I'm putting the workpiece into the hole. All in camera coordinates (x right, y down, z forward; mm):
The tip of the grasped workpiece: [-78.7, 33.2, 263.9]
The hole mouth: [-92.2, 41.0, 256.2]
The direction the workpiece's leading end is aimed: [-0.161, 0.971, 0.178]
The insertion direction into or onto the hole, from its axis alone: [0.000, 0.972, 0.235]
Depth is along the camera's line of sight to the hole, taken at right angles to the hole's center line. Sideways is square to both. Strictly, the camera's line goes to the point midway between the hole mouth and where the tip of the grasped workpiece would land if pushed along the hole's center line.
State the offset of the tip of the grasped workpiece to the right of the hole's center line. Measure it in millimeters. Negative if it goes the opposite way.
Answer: +16
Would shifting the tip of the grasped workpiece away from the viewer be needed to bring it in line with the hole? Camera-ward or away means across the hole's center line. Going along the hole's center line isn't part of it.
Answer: no
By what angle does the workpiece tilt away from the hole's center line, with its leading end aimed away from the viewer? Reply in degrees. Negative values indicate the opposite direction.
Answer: 0
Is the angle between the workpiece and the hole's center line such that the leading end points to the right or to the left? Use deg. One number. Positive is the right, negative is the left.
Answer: -10
